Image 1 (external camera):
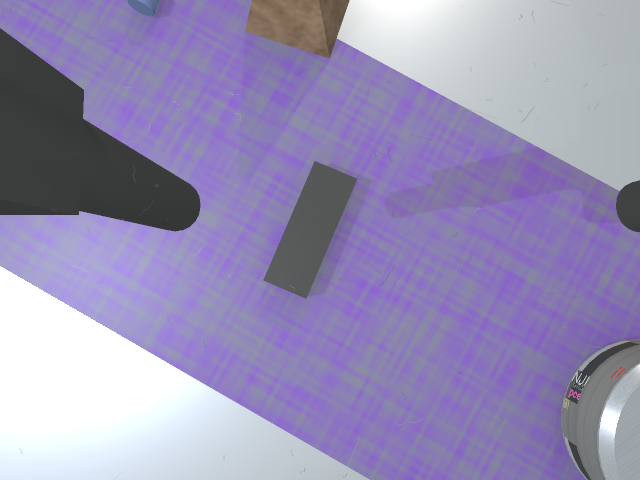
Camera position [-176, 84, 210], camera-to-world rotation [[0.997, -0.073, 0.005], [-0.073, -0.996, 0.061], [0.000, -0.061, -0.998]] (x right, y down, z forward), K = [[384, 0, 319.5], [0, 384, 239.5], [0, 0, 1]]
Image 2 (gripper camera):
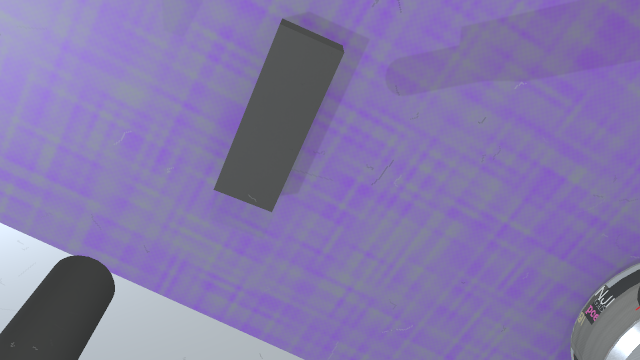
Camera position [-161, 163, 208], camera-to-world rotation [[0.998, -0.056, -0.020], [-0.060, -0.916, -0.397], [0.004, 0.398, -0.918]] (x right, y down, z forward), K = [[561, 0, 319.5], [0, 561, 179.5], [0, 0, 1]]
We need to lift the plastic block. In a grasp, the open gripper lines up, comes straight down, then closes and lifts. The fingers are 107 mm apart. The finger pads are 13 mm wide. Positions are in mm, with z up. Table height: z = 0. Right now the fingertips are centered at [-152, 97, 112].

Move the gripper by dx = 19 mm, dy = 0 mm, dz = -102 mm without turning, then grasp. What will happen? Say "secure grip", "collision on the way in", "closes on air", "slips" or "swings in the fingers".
collision on the way in

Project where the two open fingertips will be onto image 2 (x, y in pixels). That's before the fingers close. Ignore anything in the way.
[257, 123] and [545, 127]

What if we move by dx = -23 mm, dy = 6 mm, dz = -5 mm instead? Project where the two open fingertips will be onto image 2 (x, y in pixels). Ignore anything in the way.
[9, 252] and [519, 258]

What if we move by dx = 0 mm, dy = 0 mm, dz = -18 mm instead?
[140, 239] and [597, 244]

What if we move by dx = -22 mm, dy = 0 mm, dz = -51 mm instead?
[97, 188] and [468, 192]
